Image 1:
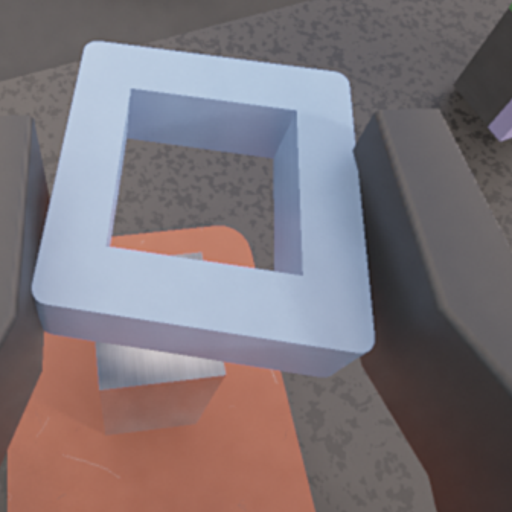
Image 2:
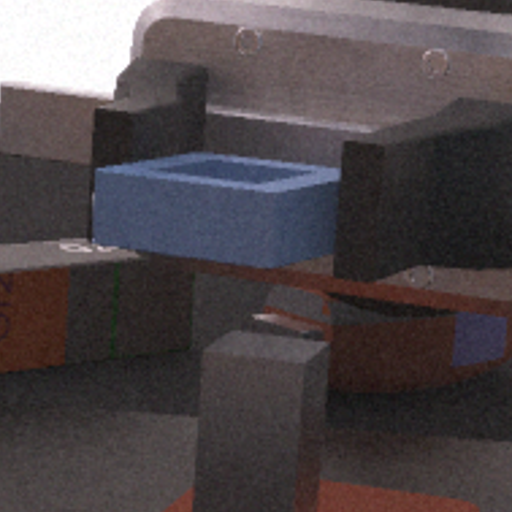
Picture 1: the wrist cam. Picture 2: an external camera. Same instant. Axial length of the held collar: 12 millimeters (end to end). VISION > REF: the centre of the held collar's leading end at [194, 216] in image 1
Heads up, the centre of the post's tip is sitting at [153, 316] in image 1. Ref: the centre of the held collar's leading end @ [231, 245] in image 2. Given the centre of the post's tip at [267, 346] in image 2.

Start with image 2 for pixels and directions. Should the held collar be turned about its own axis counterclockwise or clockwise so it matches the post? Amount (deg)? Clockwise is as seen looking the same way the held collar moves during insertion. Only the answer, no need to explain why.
Counterclockwise, 14 degrees
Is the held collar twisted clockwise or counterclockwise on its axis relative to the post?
Clockwise
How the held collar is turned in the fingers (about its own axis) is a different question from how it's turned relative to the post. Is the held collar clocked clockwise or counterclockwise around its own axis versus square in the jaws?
Clockwise
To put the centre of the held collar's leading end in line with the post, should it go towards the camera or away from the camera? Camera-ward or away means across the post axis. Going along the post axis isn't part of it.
Away
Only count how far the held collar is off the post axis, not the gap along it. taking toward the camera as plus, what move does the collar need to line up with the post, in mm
-5.0 mm
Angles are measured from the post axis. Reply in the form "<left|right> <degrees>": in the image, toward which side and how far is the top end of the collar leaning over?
left 2
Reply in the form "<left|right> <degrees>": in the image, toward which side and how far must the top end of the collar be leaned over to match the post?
right 2
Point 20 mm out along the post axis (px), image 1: [161, 264]
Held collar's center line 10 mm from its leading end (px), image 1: [206, 180]
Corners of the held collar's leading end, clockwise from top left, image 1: [87, 92], [319, 124], [335, 380], [37, 333]
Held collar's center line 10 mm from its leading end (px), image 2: [234, 182]
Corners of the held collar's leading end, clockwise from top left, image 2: [88, 244], [196, 222], [370, 245], [270, 270]
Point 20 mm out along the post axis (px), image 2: [276, 224]
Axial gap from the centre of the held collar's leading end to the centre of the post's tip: 17.1 mm
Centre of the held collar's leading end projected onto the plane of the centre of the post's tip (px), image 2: [224, 350]
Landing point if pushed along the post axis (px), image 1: [183, 266]
